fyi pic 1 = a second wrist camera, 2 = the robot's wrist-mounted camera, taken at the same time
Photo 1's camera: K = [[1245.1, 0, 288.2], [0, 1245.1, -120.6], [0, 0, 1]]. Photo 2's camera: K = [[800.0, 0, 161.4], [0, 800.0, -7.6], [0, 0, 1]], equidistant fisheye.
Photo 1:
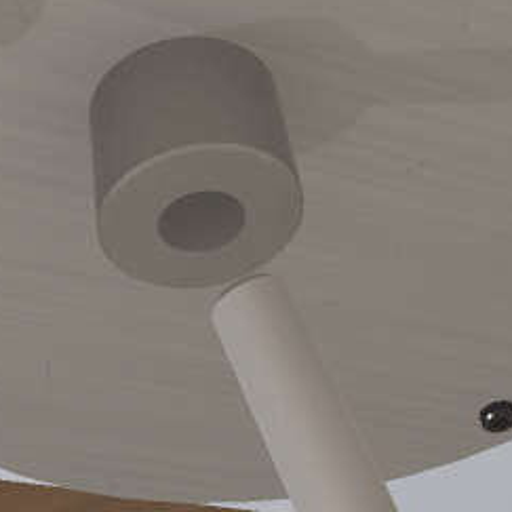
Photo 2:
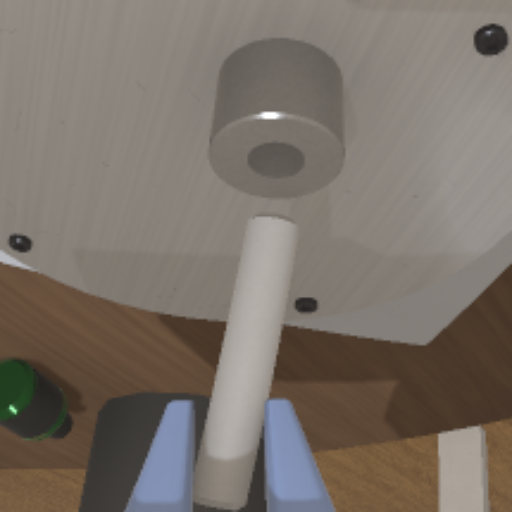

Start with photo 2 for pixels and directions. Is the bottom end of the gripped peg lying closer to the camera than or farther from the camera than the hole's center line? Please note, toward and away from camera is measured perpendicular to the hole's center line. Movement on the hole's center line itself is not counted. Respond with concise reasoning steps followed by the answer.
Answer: Photo 2: tip at [274, 219], hole at [276, 160]
Photo 1: tip at [245, 291], hole at [202, 222]
Let g be the gap along the axis, d the offset away from photo 2's camera, and s the offset to the right in photo 2
s ≈ 0.3 mm
In photo 2 it looks 7.6 mm out along the axis: 0.78 g + 0.62 d = 7.6
In photo 1 it looks 2.6 mm across the axis (right is positive): 0.96 d + 0.29 s = 2.6
Solving: g = 7.7 mm, d = 2.6 mm
=> farther
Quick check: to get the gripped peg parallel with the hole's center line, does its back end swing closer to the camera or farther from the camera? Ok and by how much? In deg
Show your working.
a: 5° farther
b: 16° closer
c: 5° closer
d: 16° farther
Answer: If it were straight, the gripped peg would be seen about 56° from end-on
It's seen about 72° from end-on
Its back end leans 72 - 56 = 16° farther from the camera, so its tip points closer to the camera
=> b
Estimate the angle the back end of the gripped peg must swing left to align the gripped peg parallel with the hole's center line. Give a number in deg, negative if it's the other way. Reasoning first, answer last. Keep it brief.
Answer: Tip at [274, 219]
30 mm back along its center line: [228, 450]
If it were straight, that would be at [257, 441]
The difference has a component of 29.1 px left
At about 8.9 px/mm, that's 29.1 / 8.9 = 3.3 mm
Its back end leans asin(3.3 / 30) = 6° that way, so its tip points right
=> -6
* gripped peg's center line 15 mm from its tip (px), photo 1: [324, 464]
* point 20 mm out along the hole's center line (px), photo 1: [235, 432]
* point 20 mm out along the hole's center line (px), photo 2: [267, 293]
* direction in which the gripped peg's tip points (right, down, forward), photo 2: [0.22, -0.82, 0.53]
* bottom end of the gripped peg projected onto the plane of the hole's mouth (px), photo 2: [277, 172]
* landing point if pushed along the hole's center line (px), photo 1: [232, 220]
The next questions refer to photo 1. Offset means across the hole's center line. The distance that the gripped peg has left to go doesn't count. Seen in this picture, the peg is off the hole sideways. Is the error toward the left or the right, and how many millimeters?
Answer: Toward the right, 2.6 mm
